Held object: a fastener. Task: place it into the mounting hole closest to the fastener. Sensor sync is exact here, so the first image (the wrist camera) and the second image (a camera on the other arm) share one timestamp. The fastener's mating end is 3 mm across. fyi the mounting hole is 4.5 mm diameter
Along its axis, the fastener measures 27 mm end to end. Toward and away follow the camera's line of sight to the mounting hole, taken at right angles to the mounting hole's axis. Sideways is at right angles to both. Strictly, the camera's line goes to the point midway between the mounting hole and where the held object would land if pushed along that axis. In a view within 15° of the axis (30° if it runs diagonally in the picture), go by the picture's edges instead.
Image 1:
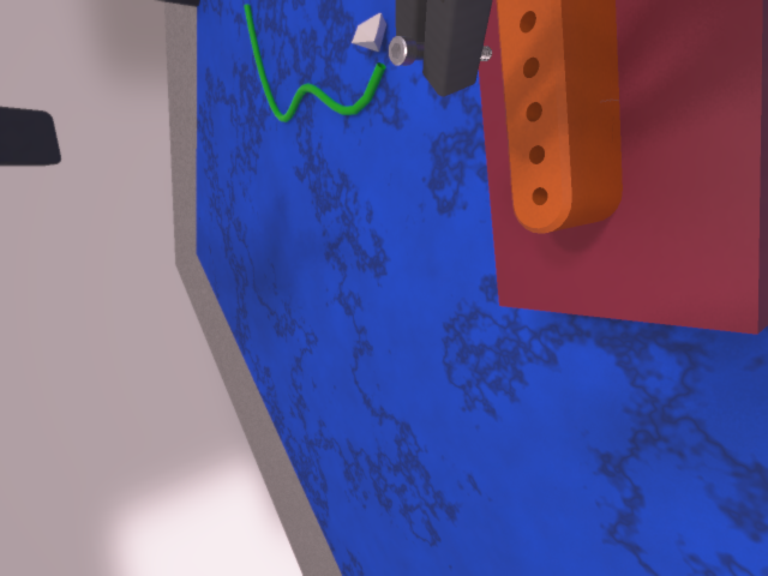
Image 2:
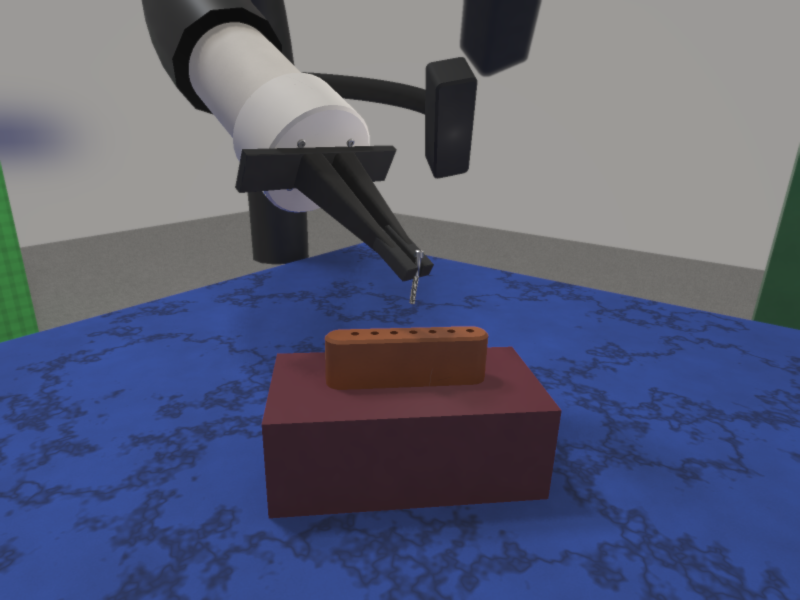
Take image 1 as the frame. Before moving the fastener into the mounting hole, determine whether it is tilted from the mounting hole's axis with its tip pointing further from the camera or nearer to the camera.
Further
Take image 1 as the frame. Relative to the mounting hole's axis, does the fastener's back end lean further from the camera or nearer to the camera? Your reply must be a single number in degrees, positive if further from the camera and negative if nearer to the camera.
-7
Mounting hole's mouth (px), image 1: [530, 67]
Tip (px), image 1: [486, 53]
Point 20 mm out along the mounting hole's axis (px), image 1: [474, 58]
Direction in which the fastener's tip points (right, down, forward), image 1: [0.73, -0.32, 0.60]
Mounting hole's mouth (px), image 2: [413, 332]
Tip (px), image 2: [411, 303]
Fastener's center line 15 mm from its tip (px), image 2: [416, 275]
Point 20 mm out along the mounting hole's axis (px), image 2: [414, 296]
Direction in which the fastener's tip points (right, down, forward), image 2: [-0.14, 0.96, 0.25]
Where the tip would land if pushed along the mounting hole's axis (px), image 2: [410, 332]
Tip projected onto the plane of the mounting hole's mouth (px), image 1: [530, 61]
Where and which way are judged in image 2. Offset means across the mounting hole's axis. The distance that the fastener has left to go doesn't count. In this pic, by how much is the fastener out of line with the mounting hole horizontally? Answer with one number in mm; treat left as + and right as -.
+1 mm
